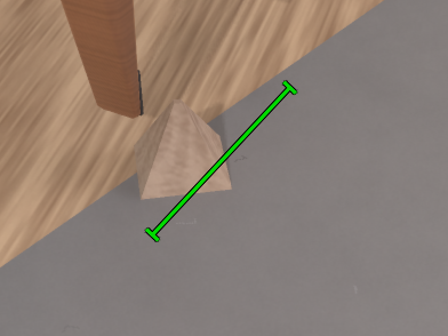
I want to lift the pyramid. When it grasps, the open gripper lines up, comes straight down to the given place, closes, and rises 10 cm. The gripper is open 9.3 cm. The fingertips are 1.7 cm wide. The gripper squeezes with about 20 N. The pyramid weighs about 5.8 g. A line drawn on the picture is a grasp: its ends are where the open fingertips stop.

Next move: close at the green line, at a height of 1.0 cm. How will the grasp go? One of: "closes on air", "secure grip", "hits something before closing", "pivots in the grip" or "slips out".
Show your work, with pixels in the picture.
Open fingertips: (152, 234) and (289, 87)
Way in: clear.
The fingers overlap it by 0.7 cm from their tips.
They meet a corner or a slope.
That's too steep for friction to hold.
Answer: slips out
